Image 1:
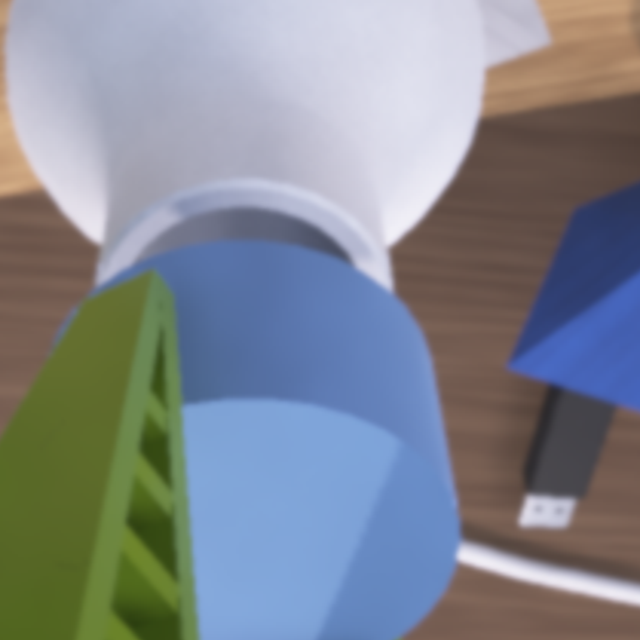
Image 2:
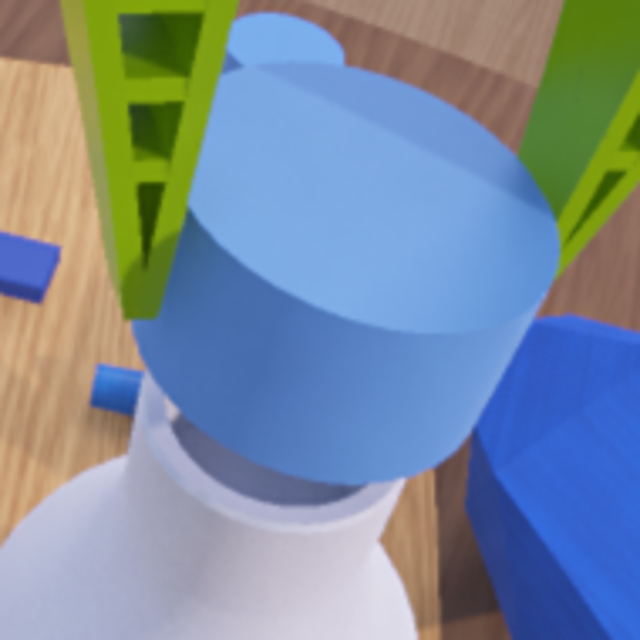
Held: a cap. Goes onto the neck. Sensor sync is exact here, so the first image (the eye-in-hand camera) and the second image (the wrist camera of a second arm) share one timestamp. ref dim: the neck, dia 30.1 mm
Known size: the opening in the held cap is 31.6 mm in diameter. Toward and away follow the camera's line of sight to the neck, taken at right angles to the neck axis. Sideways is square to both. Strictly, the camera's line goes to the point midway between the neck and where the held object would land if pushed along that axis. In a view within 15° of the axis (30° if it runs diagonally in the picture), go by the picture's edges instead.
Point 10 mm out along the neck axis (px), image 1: [243, 373]
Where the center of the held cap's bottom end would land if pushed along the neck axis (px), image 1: [239, 314]

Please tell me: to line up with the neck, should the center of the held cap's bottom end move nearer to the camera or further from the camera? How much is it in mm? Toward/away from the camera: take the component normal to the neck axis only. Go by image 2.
0.4 mm further
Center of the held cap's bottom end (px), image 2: [310, 338]
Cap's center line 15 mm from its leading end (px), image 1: [242, 510]
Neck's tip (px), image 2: [280, 412]
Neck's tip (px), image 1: [243, 310]

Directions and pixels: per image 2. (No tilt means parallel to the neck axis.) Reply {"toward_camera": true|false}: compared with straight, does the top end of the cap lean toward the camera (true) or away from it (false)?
{"toward_camera": false}

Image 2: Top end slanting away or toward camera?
away
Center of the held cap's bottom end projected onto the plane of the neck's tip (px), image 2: [284, 417]
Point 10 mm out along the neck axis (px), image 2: [300, 349]
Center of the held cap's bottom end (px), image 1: [238, 393]
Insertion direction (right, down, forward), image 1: [-0.01, -0.55, 0.83]
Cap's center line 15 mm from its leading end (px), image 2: [353, 227]

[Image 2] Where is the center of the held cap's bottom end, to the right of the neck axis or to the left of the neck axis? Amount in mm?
0.6 mm right

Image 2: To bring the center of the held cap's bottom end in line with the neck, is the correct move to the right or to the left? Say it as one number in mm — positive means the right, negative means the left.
-0.6
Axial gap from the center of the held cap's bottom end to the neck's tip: 12.2 mm

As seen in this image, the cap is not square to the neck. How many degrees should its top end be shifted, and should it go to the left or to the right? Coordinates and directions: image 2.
3 degrees, to the left

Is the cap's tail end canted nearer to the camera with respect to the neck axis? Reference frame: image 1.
No

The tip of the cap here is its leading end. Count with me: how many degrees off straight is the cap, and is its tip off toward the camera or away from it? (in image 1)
3 degrees, toward the camera.

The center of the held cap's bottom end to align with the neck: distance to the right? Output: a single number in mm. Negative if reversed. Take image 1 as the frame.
0.5

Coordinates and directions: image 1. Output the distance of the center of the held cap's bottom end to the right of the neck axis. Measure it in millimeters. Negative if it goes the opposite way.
-0.5
